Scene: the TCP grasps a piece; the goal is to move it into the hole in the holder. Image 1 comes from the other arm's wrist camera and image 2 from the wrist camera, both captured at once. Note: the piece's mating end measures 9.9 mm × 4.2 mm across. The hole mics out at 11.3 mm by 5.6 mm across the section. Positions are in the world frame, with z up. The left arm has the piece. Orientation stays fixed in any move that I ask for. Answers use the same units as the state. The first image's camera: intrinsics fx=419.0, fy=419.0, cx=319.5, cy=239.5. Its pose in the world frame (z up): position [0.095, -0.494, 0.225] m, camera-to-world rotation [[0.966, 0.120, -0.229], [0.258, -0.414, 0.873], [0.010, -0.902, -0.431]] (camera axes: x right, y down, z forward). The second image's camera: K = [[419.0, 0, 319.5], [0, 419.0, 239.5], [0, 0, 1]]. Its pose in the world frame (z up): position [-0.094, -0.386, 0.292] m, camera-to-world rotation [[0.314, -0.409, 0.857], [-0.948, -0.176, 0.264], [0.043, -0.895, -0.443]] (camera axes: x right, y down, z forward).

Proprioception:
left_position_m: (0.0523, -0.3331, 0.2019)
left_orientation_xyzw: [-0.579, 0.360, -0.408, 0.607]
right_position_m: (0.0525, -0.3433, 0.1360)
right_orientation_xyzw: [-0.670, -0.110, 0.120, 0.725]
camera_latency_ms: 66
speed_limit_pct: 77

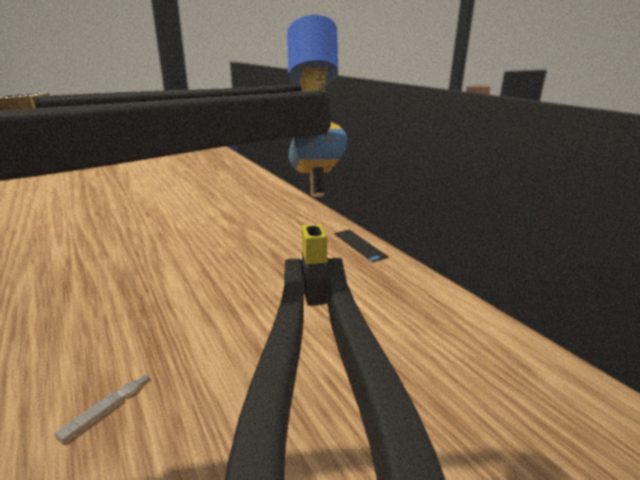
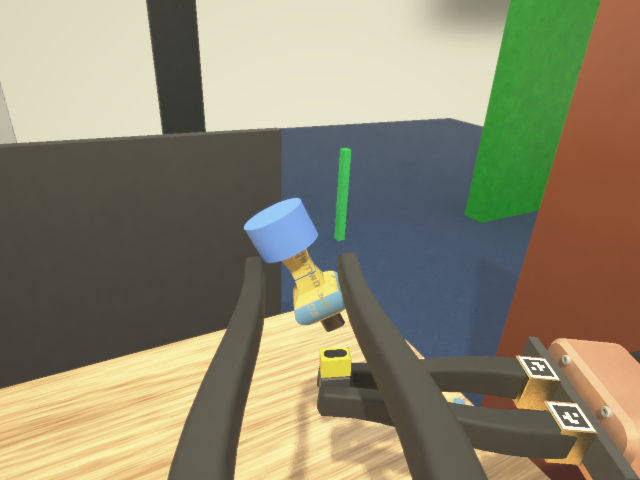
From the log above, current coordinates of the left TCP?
(0.0523, -0.3331, 0.2019)
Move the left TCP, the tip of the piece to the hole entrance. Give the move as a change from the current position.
(-0.0011, -0.0011, -0.0145)
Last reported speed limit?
77%
